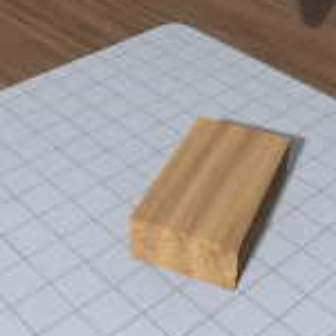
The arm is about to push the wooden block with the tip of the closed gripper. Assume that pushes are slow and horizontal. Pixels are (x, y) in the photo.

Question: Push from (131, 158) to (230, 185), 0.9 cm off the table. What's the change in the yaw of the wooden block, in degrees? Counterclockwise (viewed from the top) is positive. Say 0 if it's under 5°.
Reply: -18
